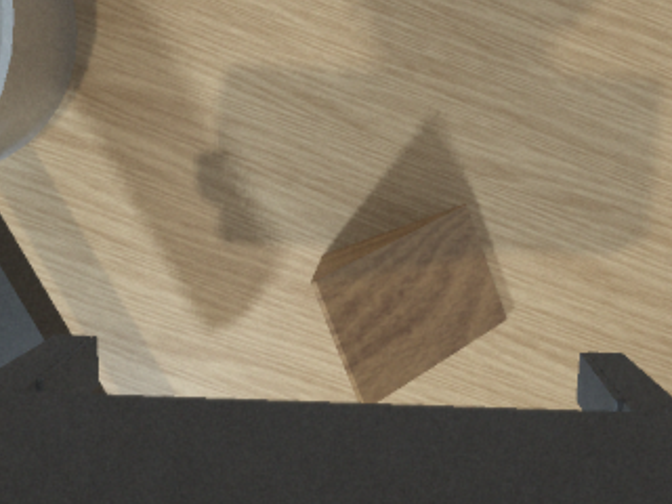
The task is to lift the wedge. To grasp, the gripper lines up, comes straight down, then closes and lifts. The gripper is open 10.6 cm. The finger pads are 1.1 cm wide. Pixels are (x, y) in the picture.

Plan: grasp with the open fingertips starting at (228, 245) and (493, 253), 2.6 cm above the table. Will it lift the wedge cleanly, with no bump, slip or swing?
No
